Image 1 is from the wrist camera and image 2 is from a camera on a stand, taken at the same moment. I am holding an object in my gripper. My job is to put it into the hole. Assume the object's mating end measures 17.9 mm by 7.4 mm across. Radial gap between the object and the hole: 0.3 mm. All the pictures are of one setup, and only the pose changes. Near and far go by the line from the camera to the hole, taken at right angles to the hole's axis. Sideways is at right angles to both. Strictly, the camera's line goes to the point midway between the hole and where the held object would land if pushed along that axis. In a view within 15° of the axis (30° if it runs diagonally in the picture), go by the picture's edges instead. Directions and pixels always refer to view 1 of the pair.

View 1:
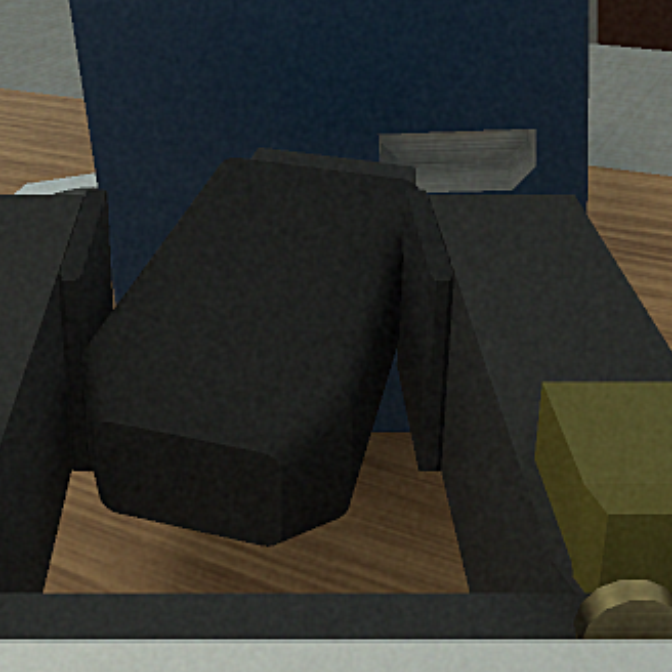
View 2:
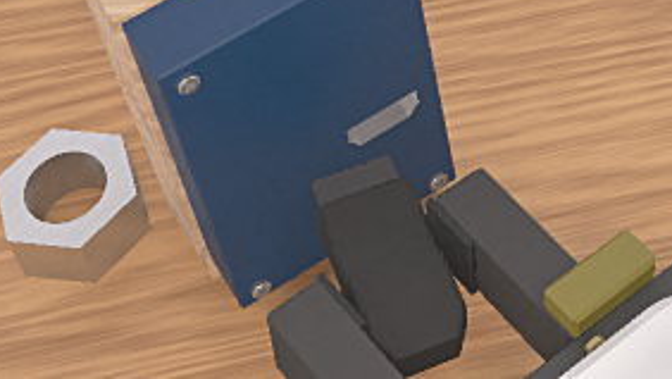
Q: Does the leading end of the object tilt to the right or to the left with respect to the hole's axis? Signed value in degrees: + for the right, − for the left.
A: 10

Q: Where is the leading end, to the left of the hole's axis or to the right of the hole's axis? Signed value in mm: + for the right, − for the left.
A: -14.0

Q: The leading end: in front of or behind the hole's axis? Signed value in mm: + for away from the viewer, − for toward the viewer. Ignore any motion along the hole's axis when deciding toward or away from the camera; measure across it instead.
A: -1.7

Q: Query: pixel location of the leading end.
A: [335, 185]

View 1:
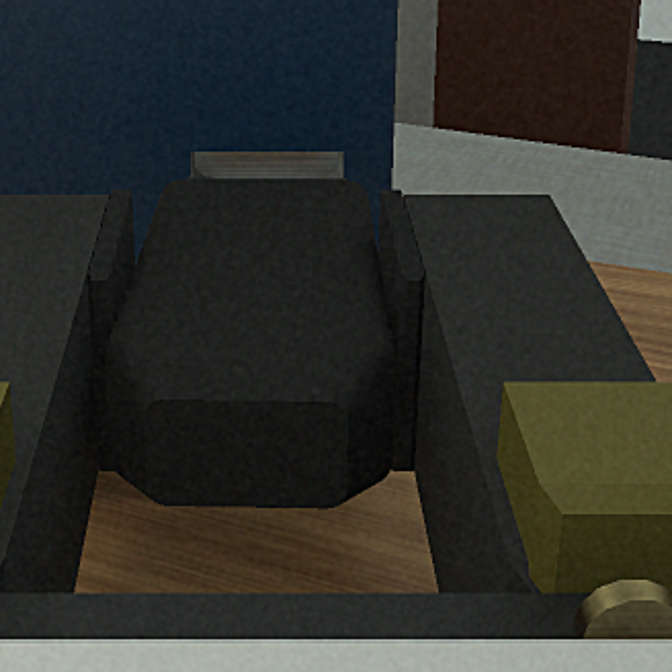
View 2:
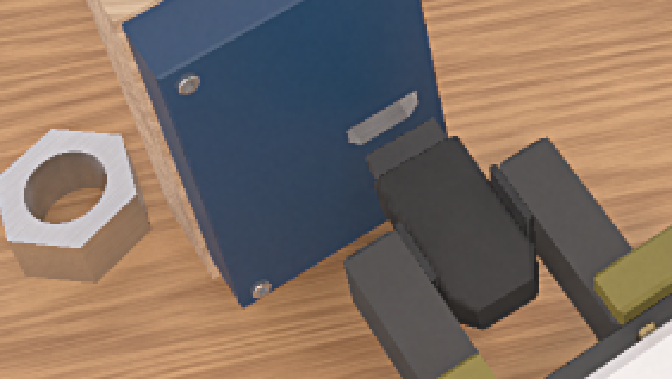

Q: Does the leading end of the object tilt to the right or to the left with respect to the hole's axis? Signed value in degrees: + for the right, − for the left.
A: 2

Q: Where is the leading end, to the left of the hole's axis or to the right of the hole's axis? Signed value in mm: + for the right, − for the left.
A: -0.1

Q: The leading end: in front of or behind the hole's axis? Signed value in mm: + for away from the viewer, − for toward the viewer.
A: 0.1

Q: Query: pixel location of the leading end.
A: [267, 208]

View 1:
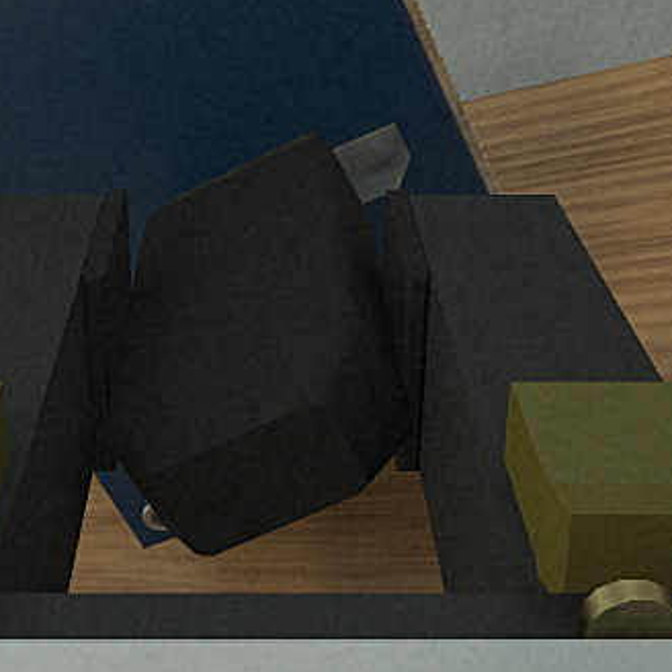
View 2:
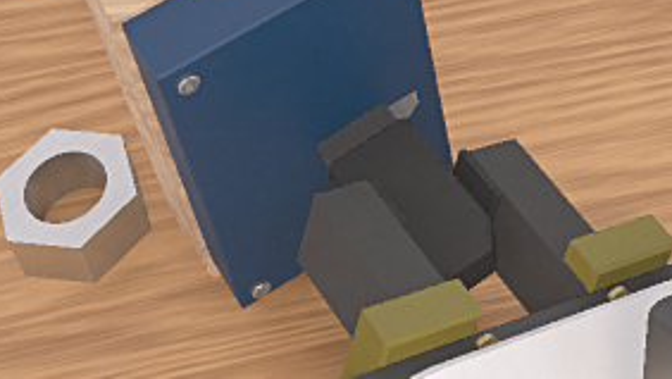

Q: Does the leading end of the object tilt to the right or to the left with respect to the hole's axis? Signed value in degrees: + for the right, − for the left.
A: 0

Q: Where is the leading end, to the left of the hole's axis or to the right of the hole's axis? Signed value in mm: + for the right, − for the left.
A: -8.6

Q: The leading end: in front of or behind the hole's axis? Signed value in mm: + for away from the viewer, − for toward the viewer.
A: 0.0

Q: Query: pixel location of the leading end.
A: [257, 189]

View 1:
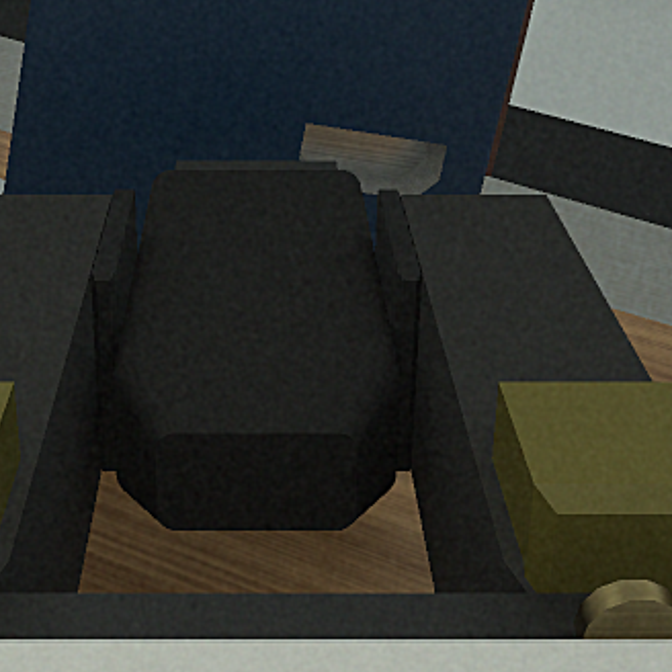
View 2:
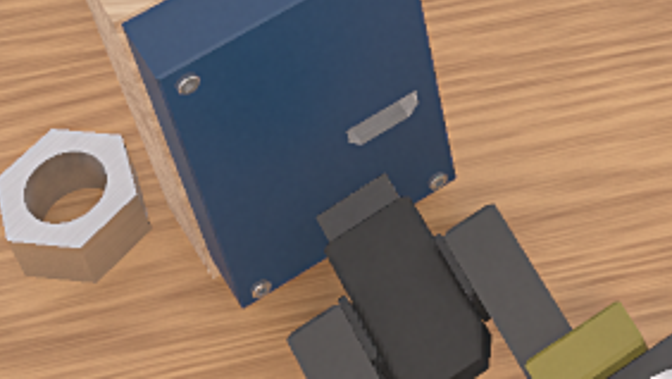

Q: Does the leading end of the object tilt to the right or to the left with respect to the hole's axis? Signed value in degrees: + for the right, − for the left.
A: 6

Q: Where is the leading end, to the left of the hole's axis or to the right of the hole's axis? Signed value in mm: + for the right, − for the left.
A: -13.9

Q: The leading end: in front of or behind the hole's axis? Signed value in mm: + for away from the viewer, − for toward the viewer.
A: -7.6

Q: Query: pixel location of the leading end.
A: [256, 189]

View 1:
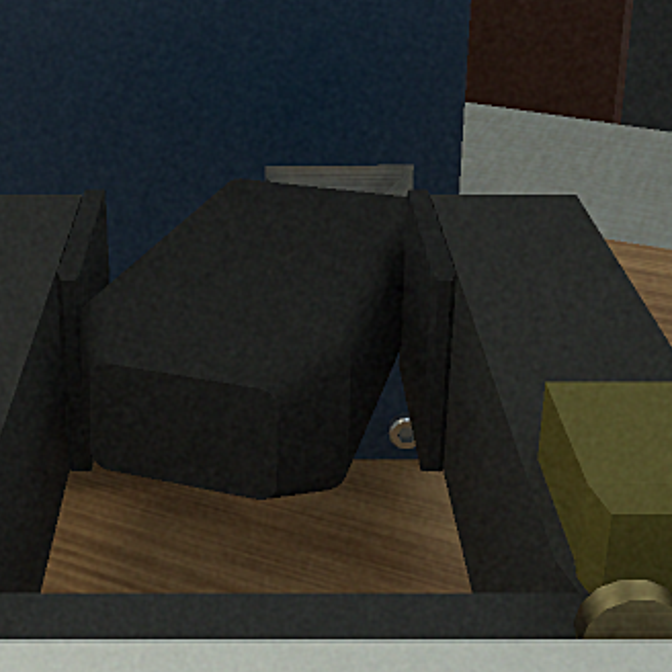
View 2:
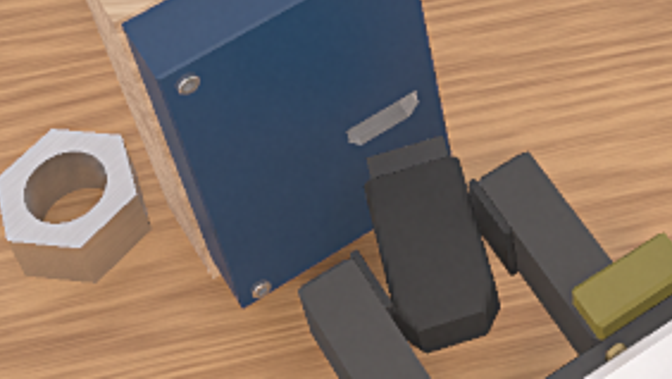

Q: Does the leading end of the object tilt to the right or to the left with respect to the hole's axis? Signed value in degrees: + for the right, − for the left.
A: 16

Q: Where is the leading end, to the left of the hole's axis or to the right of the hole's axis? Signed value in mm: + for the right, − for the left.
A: -0.6

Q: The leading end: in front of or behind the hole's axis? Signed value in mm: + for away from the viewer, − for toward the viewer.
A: -2.9

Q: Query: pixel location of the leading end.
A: [338, 220]
